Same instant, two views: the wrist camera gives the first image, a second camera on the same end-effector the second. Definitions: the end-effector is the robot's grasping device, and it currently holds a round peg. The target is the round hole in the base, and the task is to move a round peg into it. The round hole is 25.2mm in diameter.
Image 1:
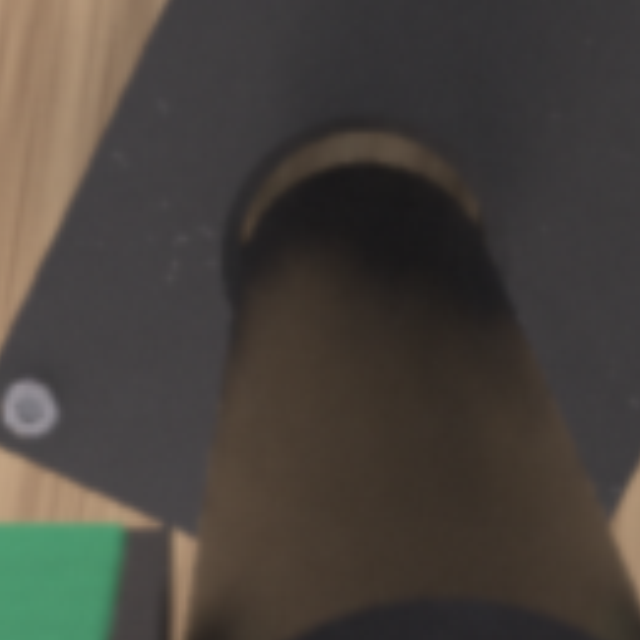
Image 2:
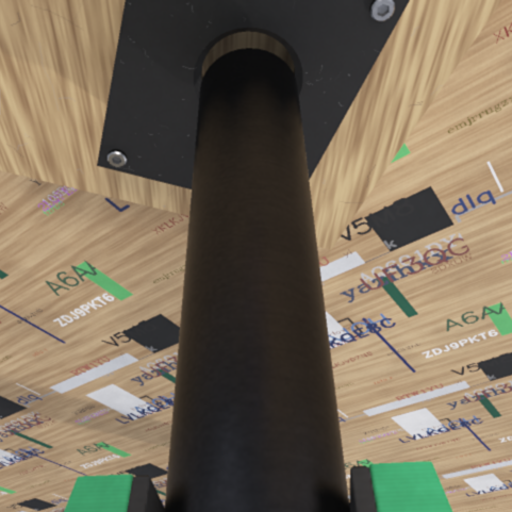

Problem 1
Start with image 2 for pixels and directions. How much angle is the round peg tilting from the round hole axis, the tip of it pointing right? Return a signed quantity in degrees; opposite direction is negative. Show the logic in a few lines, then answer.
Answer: Tip at [248, 95]
50 mm back along its center line: [251, 235]
If it were straight, that would be at [251, 235]
The difference has a component of 0.0 px left
At about 5.09 px/mm, that's 0.0 / 5.09 = 0.0 mm
Its back end leans asin(0.0 / 50) = 0° that way
=> 0

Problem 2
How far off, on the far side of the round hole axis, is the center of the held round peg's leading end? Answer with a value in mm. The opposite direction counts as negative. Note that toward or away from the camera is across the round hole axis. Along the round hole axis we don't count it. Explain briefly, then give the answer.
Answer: Tip at [248, 95], round hole at [248, 81]
Gap along the axis ≈ 8.3 mm
Pushed straight in, it lands at [248, 77]
Its miss has a component of 4.1 px towards the camera
Scale that way ≈ 3.46 px/mm
Offset = 4.1 / 3.46 = 1.2 mm
=> -1.2

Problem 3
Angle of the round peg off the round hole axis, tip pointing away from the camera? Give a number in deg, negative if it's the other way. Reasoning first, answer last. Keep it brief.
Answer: If it were straight, the round peg would be seen about 32° from end-on
It's seen about 32° from end-on
Its back end leans 32 - 32 = 0°
=> 0
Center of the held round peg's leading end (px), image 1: [365, 287]
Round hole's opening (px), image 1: [365, 258]
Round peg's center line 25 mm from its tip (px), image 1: [372, 347]
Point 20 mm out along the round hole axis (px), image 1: [370, 300]
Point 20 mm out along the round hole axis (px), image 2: [248, 125]
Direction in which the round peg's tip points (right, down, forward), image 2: [0.01, -0.77, 0.64]
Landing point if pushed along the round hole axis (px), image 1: [362, 270]

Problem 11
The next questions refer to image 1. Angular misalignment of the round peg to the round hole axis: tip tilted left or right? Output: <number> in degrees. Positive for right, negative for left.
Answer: 0

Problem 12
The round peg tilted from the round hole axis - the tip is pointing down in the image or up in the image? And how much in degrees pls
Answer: 0°
